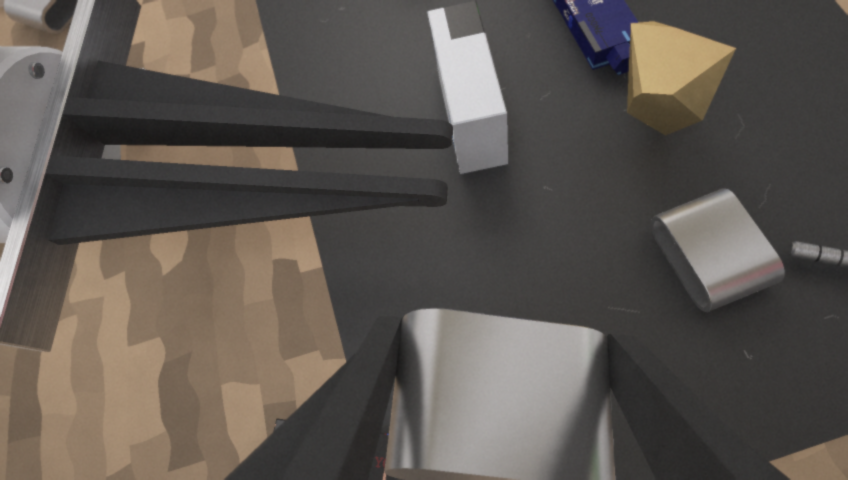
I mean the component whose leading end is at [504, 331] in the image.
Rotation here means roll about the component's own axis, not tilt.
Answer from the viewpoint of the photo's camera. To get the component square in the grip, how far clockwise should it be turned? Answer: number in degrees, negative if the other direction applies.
-7

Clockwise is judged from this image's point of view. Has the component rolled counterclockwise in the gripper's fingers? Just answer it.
No

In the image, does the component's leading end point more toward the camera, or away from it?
Away

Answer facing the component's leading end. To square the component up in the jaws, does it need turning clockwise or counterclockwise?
Clockwise

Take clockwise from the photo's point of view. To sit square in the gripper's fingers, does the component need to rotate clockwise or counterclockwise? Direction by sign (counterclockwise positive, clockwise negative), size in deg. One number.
7
